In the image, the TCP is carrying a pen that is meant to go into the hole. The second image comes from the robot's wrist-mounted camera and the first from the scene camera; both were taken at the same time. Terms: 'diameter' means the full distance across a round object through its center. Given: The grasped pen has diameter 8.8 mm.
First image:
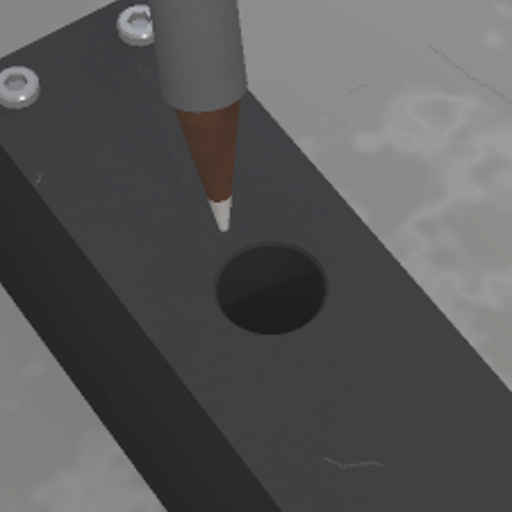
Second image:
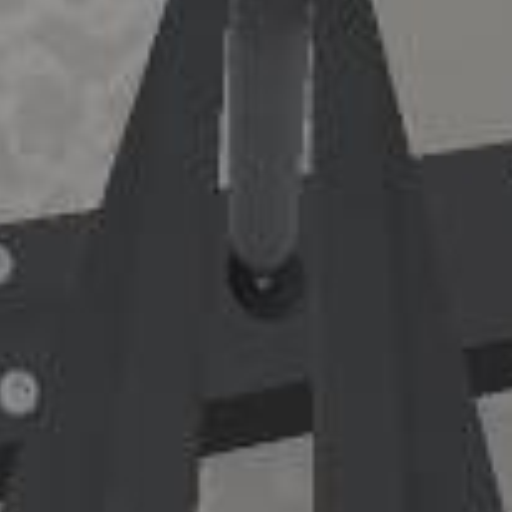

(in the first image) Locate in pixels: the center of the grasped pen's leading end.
[224, 228]

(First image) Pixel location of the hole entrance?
[270, 287]

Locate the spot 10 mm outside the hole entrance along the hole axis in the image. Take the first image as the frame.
[269, 233]

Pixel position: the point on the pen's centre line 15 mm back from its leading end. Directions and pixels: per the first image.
[207, 111]

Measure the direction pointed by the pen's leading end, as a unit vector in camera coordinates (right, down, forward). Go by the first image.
[0.10, 0.80, 0.59]

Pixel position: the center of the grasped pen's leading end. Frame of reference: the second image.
[261, 284]

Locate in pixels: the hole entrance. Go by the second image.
[267, 277]

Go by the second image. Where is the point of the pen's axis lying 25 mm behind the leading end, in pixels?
[263, 213]

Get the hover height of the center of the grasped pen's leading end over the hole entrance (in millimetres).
7.8

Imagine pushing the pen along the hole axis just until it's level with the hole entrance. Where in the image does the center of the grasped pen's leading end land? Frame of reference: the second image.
[244, 302]

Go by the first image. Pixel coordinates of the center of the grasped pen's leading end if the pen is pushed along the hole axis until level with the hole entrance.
[226, 270]

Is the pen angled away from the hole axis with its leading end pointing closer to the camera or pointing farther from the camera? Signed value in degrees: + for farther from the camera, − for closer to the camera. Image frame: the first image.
-18

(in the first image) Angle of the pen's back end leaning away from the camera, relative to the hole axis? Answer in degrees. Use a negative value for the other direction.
18

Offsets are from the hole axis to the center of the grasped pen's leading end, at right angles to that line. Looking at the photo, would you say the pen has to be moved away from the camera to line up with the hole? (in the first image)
No

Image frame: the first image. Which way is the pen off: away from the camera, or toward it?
away

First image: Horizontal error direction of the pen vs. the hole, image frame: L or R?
L

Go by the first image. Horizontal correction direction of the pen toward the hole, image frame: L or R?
R

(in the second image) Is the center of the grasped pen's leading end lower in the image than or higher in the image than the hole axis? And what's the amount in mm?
3.8 mm lower

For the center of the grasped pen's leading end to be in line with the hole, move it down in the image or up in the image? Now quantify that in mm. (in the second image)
3.8 mm up

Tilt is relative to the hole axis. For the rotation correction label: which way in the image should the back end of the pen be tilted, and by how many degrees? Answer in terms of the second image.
Right, 18°

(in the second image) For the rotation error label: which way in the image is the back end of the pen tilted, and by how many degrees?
Left, 18°
